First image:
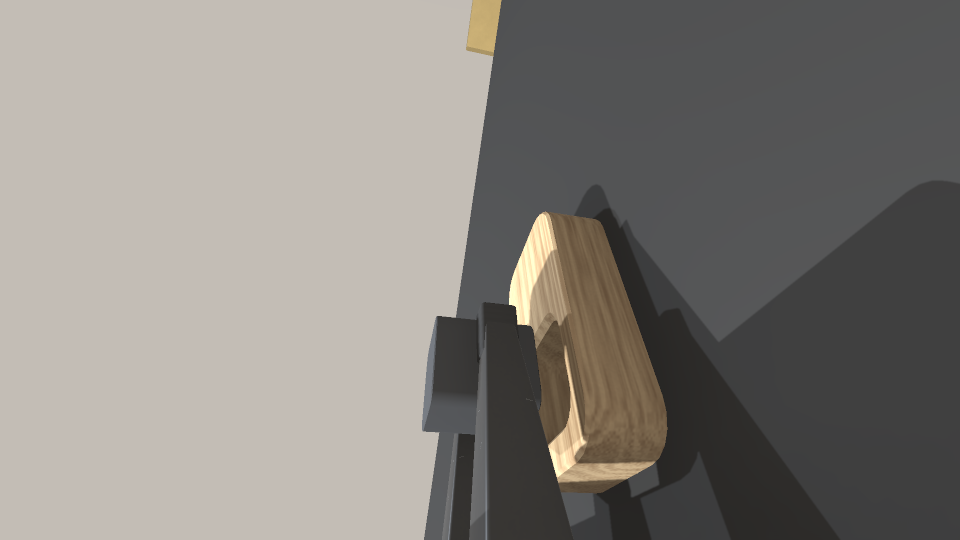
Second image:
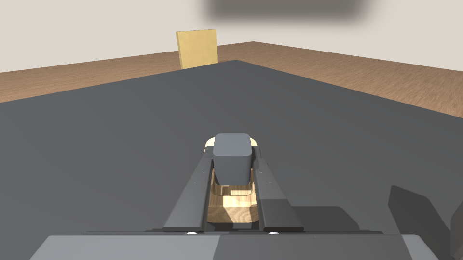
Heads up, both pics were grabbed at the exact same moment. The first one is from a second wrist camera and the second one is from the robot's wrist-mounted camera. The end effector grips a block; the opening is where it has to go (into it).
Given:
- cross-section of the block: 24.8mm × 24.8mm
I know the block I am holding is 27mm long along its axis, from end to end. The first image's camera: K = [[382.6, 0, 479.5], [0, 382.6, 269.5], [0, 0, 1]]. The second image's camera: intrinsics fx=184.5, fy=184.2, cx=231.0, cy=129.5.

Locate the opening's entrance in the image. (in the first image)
(542, 382)
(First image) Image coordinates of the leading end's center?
(523, 380)
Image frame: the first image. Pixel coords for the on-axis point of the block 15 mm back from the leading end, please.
(471, 376)
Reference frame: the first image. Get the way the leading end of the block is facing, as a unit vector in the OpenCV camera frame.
[0.98, 0.13, 0.16]
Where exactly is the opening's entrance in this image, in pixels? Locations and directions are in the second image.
(232, 177)
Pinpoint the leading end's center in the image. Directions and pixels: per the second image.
(232, 172)
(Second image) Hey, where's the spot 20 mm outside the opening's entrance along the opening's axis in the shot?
(232, 157)
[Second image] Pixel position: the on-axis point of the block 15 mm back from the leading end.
(232, 157)
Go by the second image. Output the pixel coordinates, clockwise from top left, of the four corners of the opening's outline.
(214, 164), (250, 164), (253, 193), (211, 193)
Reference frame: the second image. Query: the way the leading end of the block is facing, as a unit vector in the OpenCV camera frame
[0.00, 0.84, 0.54]
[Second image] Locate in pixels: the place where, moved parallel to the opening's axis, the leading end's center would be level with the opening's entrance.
(232, 177)
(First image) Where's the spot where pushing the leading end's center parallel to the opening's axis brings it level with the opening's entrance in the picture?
(542, 382)
